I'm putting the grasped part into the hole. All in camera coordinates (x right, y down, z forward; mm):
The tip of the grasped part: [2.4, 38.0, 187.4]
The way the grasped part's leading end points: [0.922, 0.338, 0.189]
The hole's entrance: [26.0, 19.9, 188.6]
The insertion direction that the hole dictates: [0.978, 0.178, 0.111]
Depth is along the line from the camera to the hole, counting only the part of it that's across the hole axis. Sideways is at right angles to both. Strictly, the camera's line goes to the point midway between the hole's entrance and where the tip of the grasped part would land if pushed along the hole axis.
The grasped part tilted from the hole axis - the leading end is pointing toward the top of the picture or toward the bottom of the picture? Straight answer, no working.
down

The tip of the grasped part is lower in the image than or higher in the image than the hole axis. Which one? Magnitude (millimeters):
lower, 21.8 mm

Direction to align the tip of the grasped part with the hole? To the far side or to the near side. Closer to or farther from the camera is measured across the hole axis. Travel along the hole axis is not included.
near side
